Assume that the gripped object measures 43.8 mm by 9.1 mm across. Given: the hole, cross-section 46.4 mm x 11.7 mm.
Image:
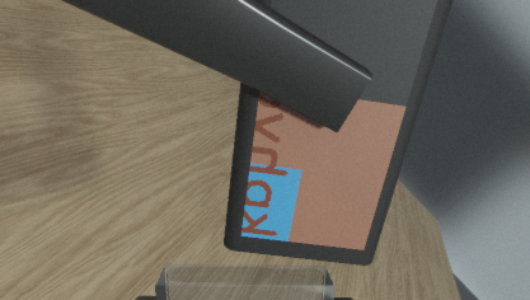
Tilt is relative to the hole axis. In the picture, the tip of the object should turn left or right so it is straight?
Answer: right

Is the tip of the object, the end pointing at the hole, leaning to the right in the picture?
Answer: No

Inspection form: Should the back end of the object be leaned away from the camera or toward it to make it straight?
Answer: The back end should be leaned 7.2° away from the camera.

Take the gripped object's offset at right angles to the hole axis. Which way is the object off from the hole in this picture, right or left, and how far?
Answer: Right, 15.2 mm
